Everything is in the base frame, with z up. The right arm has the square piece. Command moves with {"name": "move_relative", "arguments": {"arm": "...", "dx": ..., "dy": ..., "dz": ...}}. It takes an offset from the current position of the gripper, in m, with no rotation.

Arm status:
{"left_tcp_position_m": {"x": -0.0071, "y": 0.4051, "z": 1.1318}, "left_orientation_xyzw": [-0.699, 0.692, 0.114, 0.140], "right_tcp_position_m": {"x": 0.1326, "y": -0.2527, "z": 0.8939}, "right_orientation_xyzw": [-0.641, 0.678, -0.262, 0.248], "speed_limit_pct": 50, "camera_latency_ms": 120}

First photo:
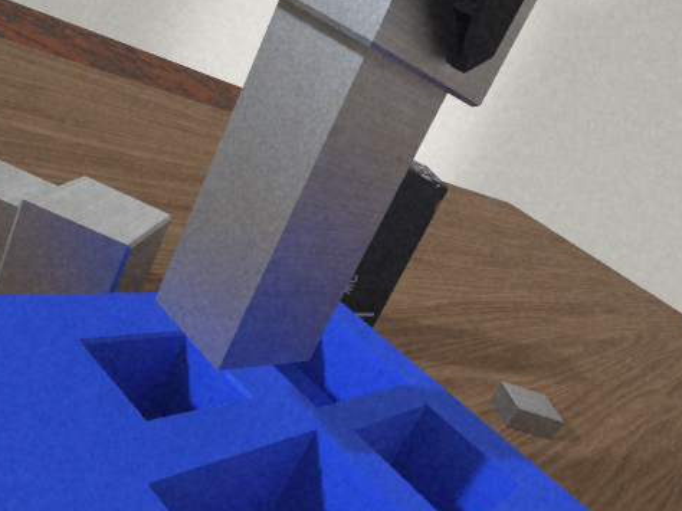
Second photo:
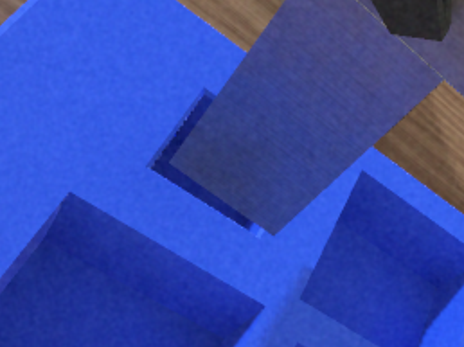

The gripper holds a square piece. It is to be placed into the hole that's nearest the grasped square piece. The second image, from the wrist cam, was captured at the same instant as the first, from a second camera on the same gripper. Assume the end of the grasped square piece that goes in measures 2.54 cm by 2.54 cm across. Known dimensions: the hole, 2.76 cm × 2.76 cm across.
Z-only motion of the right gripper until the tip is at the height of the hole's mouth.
{"name": "move_relative", "arguments": {"arm": "right", "dx": 0.0000, "dy": 0.0000, "dz": -0.0190}}

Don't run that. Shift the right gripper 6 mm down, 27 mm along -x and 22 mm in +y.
{"name": "move_relative", "arguments": {"arm": "right", "dx": -0.0270, "dy": 0.0220, "dz": -0.0060}}
